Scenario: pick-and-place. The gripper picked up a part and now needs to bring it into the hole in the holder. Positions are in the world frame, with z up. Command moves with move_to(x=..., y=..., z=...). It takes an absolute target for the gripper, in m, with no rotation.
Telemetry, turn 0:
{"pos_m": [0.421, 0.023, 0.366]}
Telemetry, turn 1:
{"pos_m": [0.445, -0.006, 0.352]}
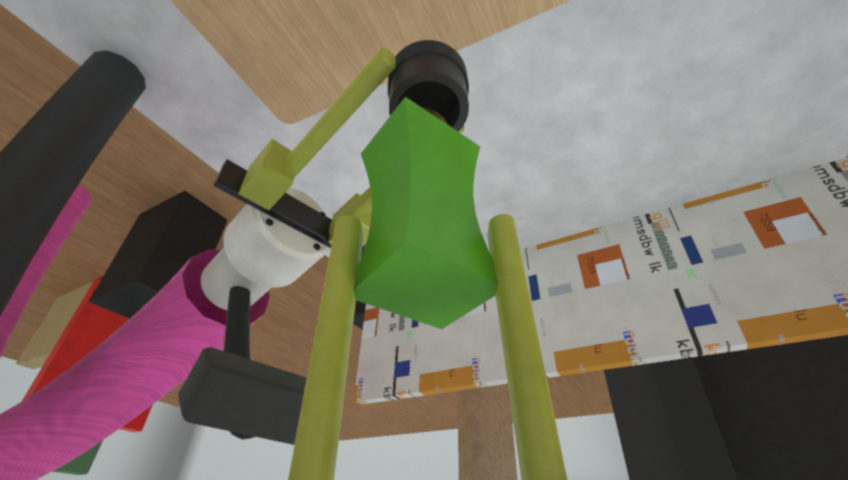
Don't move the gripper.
move_to(x=0.445, y=-0.006, z=0.352)
